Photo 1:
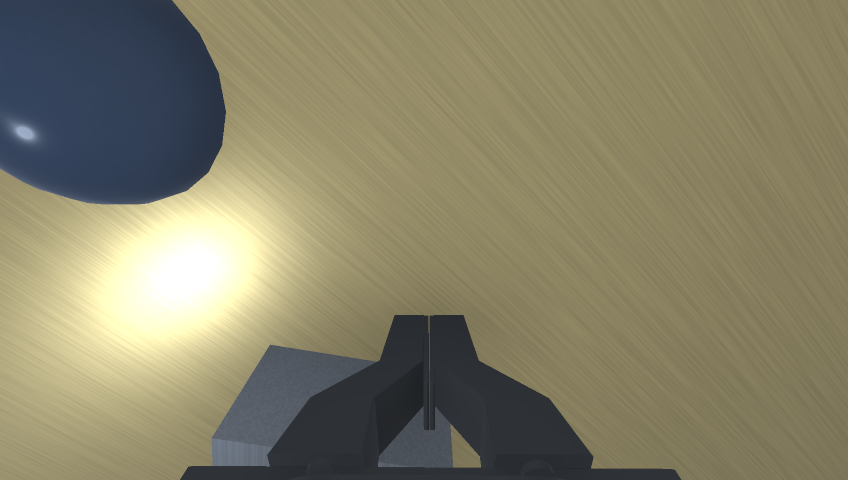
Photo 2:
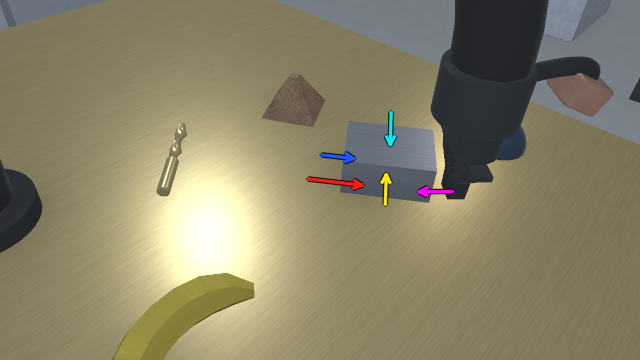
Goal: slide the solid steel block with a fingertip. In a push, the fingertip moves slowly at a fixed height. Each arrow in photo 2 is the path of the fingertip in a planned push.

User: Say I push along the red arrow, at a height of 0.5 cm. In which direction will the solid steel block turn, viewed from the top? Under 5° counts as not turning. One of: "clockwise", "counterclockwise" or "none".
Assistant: counterclockwise

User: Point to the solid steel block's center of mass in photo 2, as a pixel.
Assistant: (387, 160)
